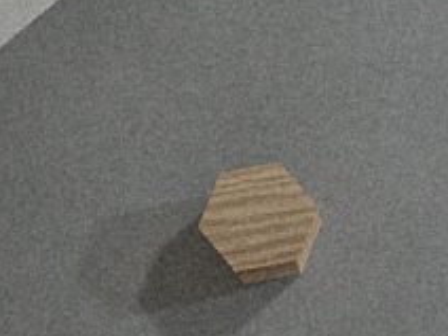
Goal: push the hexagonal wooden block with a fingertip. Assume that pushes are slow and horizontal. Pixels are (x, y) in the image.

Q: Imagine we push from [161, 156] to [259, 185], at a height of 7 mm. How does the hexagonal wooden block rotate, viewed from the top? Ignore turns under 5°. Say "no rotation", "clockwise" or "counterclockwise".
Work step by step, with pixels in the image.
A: In the image, it goes mostly right.
The center of mass is at [261, 224].
The push's line passes above the center of mass.
Pushing right, above the center of mass, turns it clockwise.
Answer: clockwise
